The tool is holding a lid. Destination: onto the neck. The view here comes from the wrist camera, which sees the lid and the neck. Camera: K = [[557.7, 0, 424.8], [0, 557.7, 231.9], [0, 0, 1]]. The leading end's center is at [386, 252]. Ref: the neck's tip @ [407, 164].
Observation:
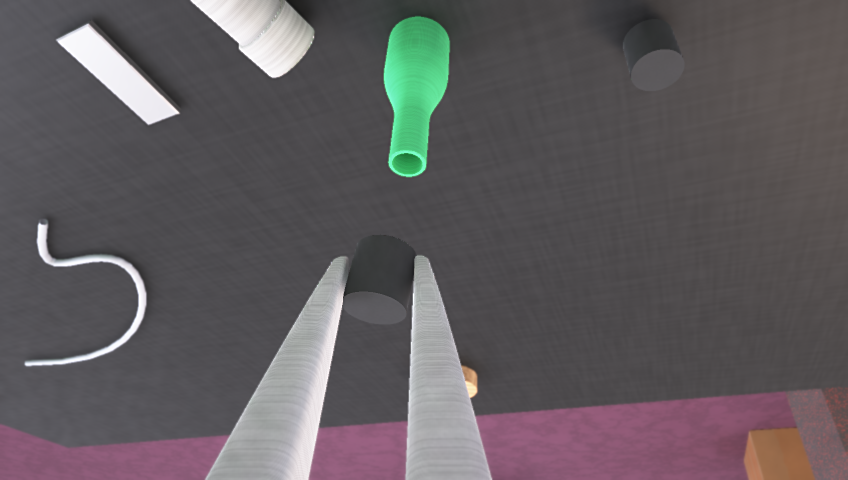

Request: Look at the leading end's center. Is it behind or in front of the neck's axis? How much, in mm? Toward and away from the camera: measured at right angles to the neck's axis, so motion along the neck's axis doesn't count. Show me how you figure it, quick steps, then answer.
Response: Leading end at [386, 252], neck at [407, 164]
Gap along the axis ≈ 28.2 mm
Pushed straight on, it lands at [395, 172]
Its miss has a component of 9.2 px away from the viewer
Scale that way ≈ 2.42 px/mm
Offset = 9.2 / 2.42 = 3.8 mm
=> behind, 3.8 mm
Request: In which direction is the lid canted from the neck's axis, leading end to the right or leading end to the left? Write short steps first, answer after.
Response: Leading end at [386, 252]
10 mm back along its center line: [379, 285]
If it were straight, that would be at [382, 285]
The difference has a component of 3.7 px to the left
At about 4.06 px/mm, that's 3.7 / 4.06 = 0.9 mm
Its rear end leans asin(0.9 / 10) = 5° that way, so its leading end points to the right
=> right
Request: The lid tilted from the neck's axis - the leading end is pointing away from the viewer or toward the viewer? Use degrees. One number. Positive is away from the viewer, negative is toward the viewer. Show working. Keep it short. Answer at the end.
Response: If it were straight, the lid would be seen about 56° from end-on
It's seen about 57° from end-on
Its rear end leans 57 - 56 = 1° away from the viewer, so its leading end points toward the viewer
=> -1
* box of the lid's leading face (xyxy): [356, 234, 416, 269]
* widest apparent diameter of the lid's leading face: 62 px
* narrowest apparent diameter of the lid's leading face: 34 px
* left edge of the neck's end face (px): [388, 162]
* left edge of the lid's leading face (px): [356, 247]
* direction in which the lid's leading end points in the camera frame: [0.14, -0.80, 0.59]
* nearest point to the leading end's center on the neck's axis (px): [399, 245]
